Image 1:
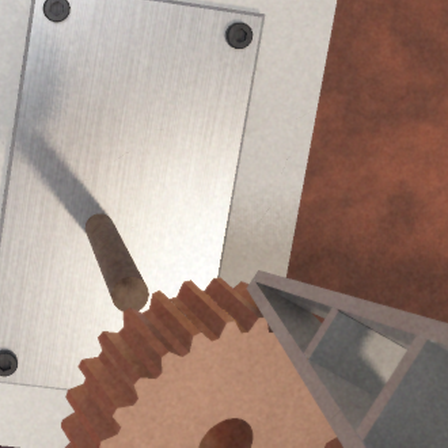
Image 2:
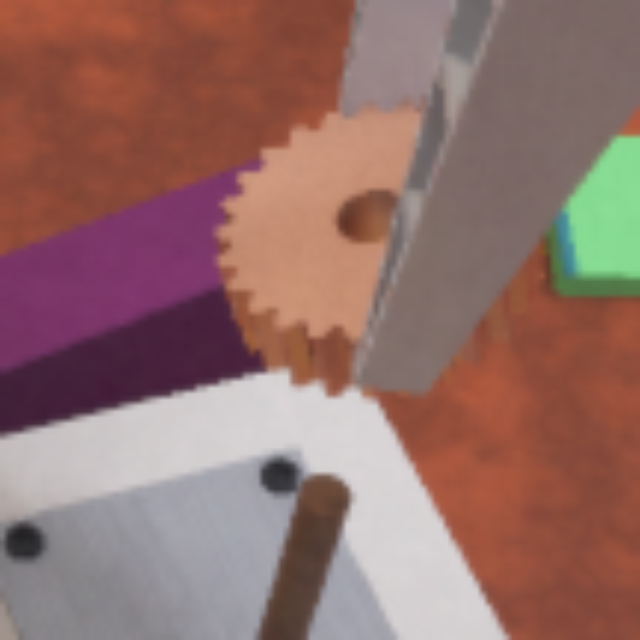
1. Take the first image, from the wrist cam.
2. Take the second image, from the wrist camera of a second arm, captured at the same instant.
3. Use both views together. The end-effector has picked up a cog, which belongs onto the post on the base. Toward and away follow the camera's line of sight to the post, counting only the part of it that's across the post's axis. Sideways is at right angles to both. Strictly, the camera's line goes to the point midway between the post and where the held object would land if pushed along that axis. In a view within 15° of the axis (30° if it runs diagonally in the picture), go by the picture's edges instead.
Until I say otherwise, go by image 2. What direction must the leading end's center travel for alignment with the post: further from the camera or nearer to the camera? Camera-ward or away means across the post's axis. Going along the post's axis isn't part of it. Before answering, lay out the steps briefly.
Image 2: leading end at (386, 278), post at (325, 494)
Image 1: leading end at (184, 397), post at (130, 295)
Let g be the gap along the axis, d the offset away from image 2's camera, and s the offset to the right in image 2
s ≈ -0.7 mm
In image 2 it looks 24.7 mm out along the axis: 0.62 g + 0.79 d = 24.7
In image 1 it looks 0.9 mm across the axis (right is positive): -0.94 d - 0.34 s = 0.9
Solving: g = 40.7 mm, d = -0.7 mm
=> Further

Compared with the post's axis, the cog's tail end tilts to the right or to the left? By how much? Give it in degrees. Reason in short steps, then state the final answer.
Leading end at (386, 278)
10 mm back along its center line: (371, 217)
If it were straight, that would be at (405, 216)
The difference has a component of 31.8 px to the left
At about 9.41 px/mm, that's 31.8 / 9.41 = 3.4 mm
Its tail end leans asin(3.4 / 10) = 20° that way, so its leading end points to the right
=> 20° left

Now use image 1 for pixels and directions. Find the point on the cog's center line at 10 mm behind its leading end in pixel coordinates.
(224, 445)

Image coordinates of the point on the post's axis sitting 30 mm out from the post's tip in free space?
(161, 363)

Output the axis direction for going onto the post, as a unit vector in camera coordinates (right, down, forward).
[-0.06, -0.13, 0.99]

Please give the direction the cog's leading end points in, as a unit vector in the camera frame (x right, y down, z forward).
[-0.36, -0.30, 0.88]

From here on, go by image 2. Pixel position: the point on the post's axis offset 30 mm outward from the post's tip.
(373, 339)

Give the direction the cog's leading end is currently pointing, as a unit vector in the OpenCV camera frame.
[0.31, 0.53, 0.79]

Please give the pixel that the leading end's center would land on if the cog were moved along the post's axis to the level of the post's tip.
(319, 497)

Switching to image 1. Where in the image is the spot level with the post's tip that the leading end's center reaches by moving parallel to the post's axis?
(135, 294)
